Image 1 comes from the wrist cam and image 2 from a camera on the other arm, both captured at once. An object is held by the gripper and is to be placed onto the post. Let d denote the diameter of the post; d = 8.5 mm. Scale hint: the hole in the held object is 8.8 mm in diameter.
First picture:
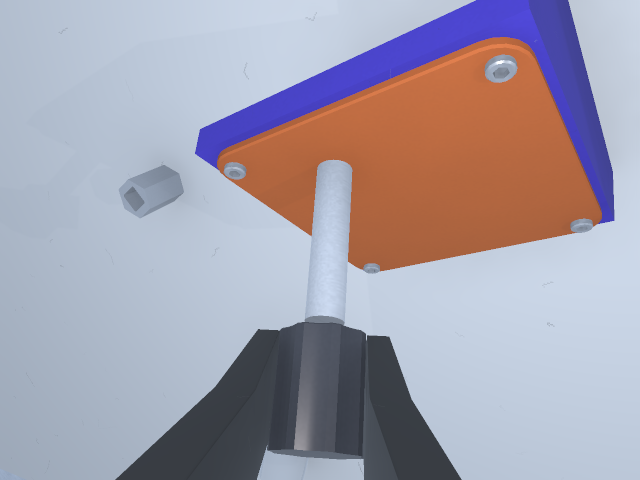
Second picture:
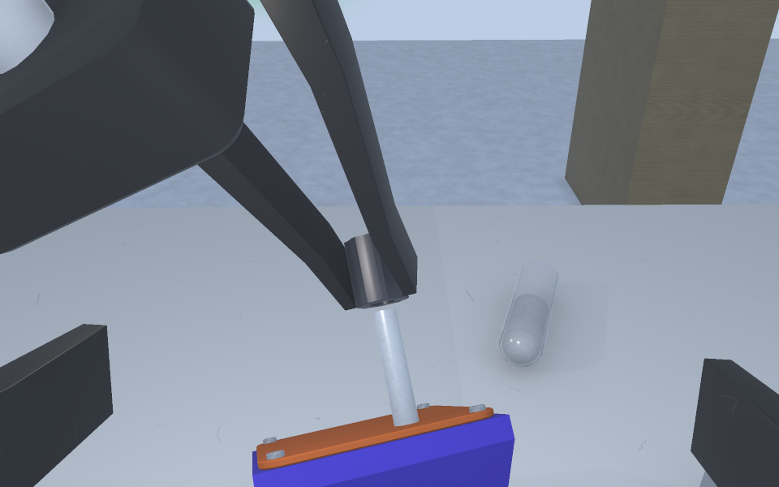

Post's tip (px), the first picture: [324, 322]
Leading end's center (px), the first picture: [323, 335]
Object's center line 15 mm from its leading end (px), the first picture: [318, 409]
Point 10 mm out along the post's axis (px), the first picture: [321, 369]
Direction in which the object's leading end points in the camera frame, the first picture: [0.07, -0.90, 0.43]
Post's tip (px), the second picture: [384, 311]
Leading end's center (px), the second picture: [382, 303]
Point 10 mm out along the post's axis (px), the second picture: [378, 283]
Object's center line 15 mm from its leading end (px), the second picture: [374, 261]
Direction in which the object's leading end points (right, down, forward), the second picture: [0.20, 0.96, -0.20]
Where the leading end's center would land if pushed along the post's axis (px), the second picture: [384, 311]
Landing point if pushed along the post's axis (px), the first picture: [324, 322]
